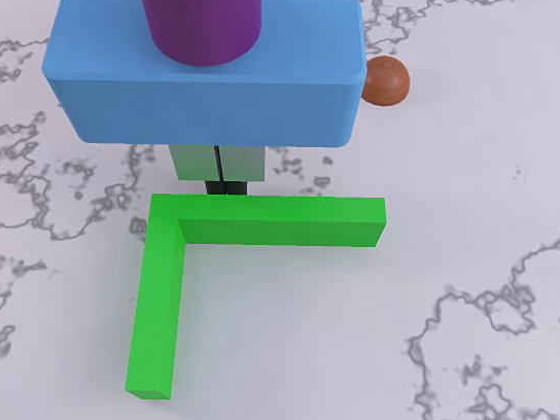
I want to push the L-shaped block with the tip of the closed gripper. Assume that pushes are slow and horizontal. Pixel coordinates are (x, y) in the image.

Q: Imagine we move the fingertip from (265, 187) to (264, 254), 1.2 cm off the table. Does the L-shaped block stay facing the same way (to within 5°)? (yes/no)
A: no
